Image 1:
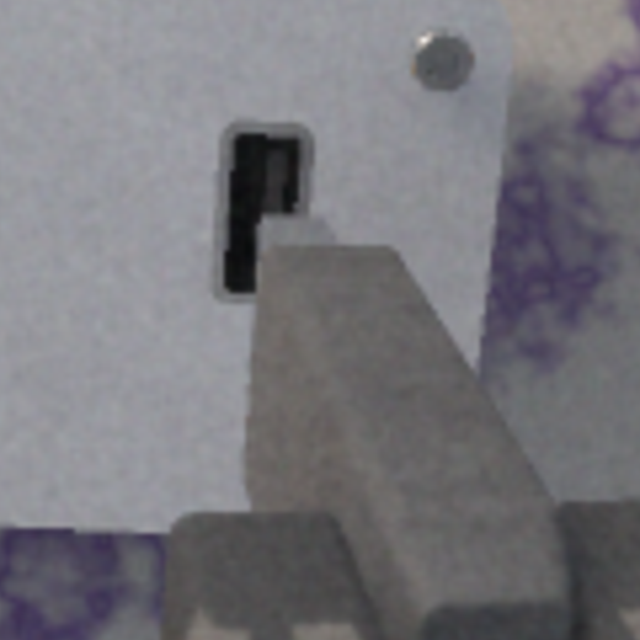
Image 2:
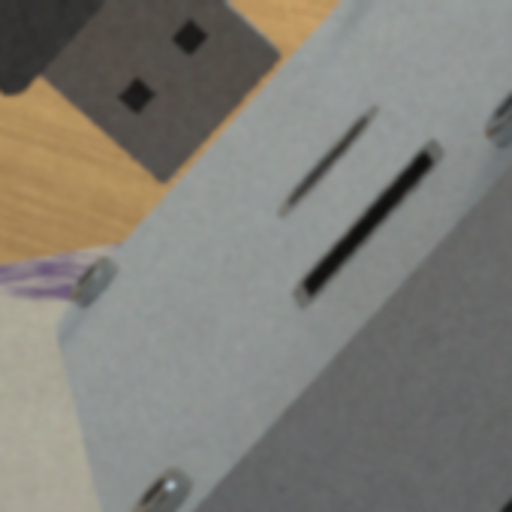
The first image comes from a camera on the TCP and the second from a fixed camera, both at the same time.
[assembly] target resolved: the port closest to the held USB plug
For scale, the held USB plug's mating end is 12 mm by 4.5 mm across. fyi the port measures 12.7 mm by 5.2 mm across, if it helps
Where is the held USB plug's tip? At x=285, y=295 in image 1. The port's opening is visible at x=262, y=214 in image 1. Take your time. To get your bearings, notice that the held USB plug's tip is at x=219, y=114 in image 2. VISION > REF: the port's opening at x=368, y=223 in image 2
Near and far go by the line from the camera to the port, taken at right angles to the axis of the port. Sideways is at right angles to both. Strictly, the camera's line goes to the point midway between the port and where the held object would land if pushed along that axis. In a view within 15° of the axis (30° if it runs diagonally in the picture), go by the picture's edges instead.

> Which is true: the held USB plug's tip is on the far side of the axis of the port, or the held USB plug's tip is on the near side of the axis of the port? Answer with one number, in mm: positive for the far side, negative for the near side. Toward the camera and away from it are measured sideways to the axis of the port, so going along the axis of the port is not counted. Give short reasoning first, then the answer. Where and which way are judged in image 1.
Image 1: tip at x=285, y=295, port at x=262, y=214
Image 2: tip at x=219, y=114, port at x=368, y=223
Let g be the gap along the axis, d the offset away from image 1's camera, and s the offset to the right in image 1
s ≈ 0.4 mm
In image 1 it looks 5.8 mm out along the axis: 0.35 g + 0.94 d = 5.8
In image 2 it looks 12.5 mm out along the axis: 0.97 g - 0.05 d - 0.23 s = 12.5
Solving: g = 13.0 mm, d = 1.3 mm
=> 1.3
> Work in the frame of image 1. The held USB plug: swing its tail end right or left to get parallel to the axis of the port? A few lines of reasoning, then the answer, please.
Tip at x=285, y=295
30 mm back along its center line: x=379, y=501
If it were straight, that would be at x=330, y=504
The difference has a component of 48.2 px right
At about 18.41 px/mm, that's 48.2 / 18.41 = 2.6 mm
Its tail end leans asin(2.6 / 30) = 5° that way, so its tip points left
=> left
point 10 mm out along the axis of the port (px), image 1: x=272, y=263
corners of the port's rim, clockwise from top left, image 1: x=233, y=133, x=302, y=135, x=289, y=294, x=222, y=291
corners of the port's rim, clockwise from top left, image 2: x=424, y=148, x=435, y=163, x=310, y=299, x=301, y=283
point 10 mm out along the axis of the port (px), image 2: x=262, y=128
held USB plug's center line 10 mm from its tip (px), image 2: x=111, y=17
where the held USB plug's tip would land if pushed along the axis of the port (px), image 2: x=357, y=238
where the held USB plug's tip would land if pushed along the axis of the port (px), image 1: x=271, y=230
